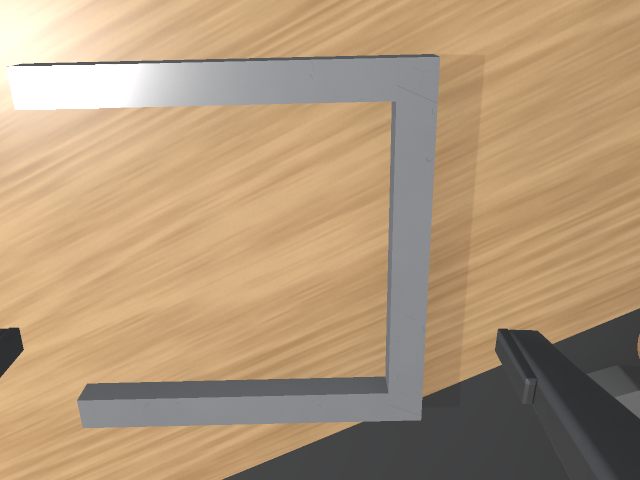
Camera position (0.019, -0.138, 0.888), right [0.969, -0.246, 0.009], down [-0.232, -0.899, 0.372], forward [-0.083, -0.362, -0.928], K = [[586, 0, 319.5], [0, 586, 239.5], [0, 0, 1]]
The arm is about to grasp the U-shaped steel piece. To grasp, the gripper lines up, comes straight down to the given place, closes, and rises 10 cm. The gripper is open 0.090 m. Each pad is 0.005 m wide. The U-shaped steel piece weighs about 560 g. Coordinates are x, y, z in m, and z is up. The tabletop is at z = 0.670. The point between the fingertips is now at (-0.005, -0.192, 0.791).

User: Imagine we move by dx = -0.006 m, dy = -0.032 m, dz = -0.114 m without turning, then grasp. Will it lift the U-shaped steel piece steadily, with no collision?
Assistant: No

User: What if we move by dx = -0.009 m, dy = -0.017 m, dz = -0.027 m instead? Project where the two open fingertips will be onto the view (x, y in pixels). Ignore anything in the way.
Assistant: (70, 345) and (438, 346)

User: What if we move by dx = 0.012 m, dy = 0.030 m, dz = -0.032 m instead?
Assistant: (82, 136) and (488, 139)

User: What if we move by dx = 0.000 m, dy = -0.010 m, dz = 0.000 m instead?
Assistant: (44, 380) and (502, 381)
